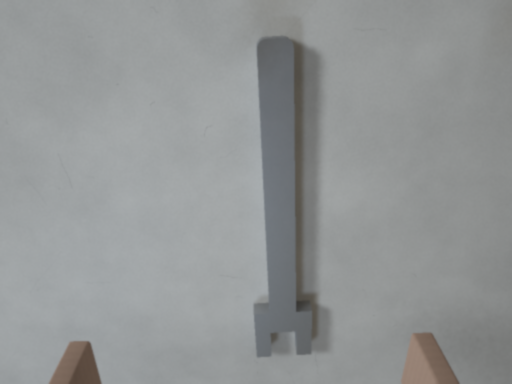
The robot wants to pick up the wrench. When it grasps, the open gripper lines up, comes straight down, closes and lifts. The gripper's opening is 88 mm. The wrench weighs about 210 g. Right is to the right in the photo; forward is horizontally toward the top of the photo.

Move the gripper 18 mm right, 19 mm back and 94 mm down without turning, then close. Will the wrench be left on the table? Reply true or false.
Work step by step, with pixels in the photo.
Open fingertips: [199, 238] and [368, 235]
Their height above the table: 5 mm
Way in: clear.
The fingers overlap it by 4 mm from their tips.
Width at the pads: 15 mm
Once gripped, the pads press on it head-on.
Weight: about 210 g
Center of mass: [280, 238], 1 mm horizontally from the middle of where it's gripped
The pads can hold that.
Answer: false

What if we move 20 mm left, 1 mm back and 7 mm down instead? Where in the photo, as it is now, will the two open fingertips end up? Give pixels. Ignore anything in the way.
[40, 347] and [332, 340]

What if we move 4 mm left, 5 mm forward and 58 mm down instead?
[133, 238] and [347, 233]

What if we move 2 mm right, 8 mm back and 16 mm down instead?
[125, 341] and [390, 335]
